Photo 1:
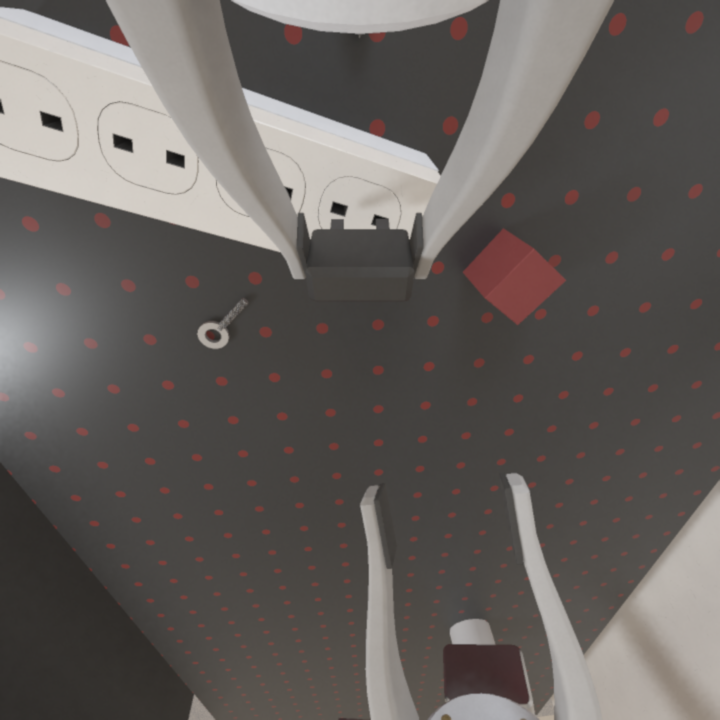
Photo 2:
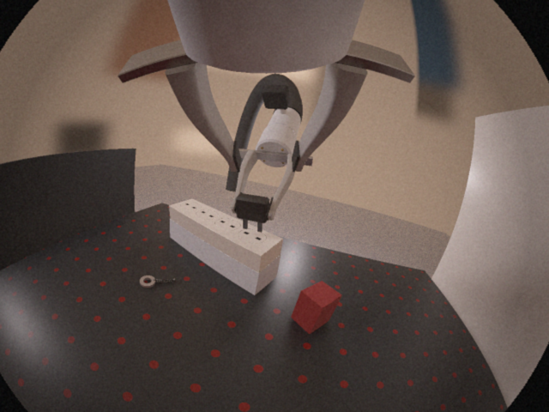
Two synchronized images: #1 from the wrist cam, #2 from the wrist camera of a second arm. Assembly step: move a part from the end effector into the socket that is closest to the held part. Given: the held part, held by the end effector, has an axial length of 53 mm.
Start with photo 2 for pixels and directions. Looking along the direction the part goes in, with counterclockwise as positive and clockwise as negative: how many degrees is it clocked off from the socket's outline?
18°

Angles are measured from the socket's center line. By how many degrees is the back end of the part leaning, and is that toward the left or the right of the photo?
5°, toward the left.

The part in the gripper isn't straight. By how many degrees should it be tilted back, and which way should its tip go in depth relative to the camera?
7°, tip toward the camera

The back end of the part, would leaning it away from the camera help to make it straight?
Yes

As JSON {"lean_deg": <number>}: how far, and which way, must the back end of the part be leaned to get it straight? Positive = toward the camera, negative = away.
{"lean_deg": -7}
